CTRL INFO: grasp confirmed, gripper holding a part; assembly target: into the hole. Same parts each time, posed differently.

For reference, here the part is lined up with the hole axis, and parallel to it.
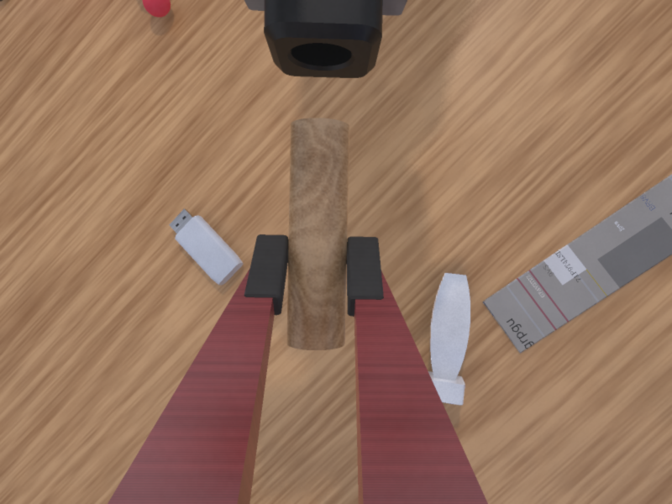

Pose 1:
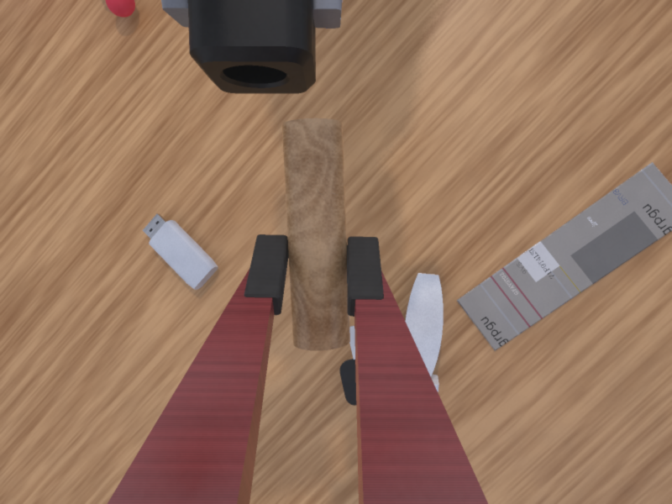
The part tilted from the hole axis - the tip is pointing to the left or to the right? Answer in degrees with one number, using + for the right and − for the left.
-2
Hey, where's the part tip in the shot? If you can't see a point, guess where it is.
[312, 124]

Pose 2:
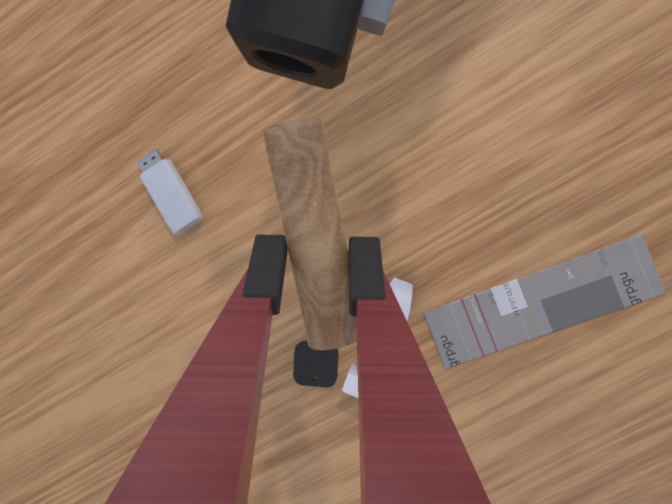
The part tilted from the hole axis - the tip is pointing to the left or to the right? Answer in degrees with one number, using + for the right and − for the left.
-26
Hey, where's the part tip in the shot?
[292, 125]

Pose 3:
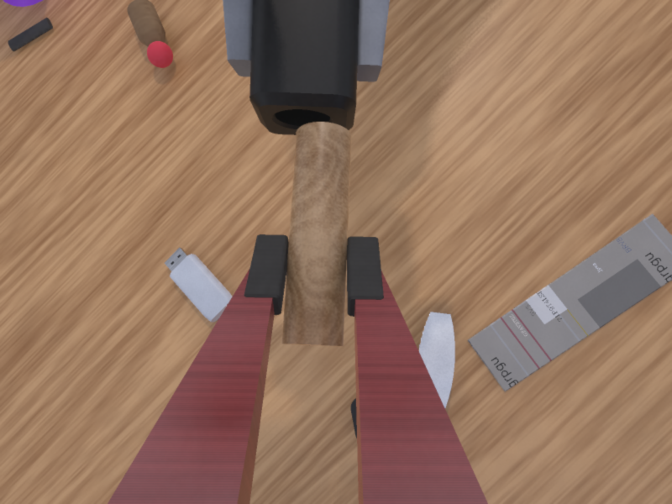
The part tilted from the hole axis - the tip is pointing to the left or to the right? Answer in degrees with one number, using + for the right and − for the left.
2
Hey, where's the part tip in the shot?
[323, 135]

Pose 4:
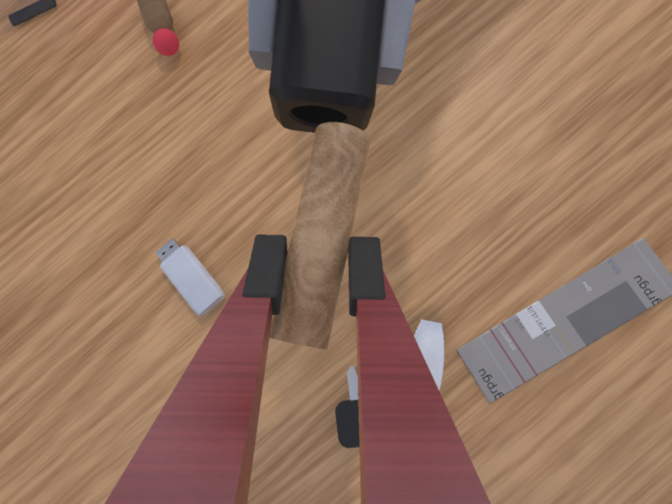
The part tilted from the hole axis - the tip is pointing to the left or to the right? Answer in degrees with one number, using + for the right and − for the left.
7
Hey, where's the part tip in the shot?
[343, 136]

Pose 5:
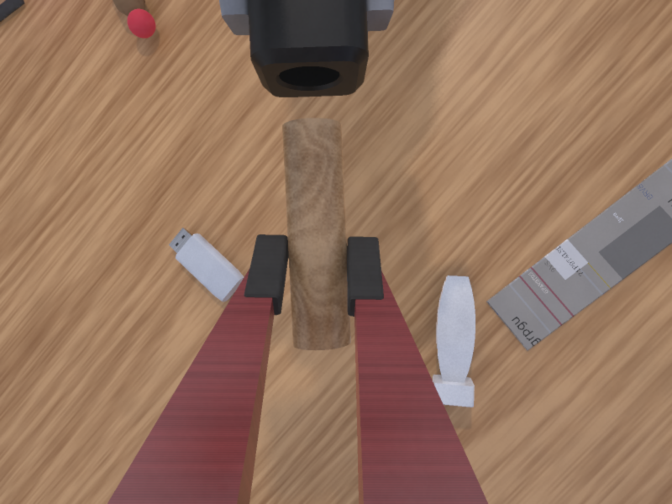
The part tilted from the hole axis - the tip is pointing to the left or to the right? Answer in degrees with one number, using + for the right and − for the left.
0
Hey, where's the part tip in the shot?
[311, 126]

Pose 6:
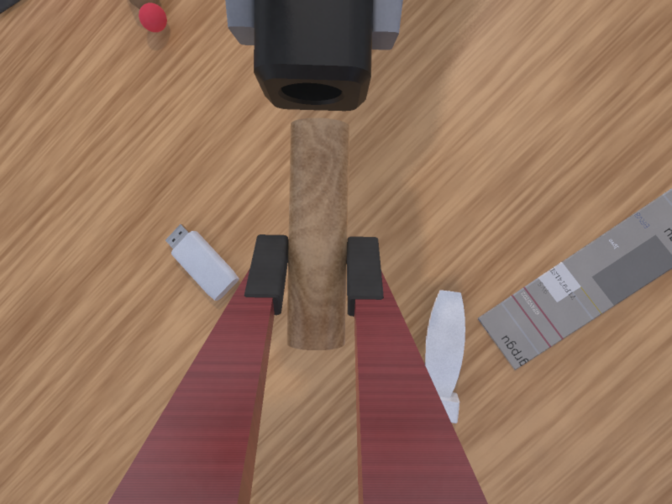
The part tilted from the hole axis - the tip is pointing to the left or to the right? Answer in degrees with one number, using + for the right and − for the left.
0
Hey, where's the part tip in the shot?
[320, 126]

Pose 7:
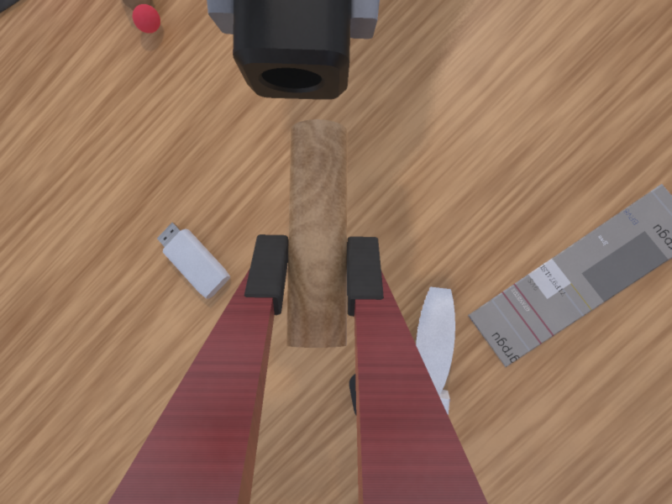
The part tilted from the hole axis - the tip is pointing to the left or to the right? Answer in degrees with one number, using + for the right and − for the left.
0
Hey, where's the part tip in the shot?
[318, 131]
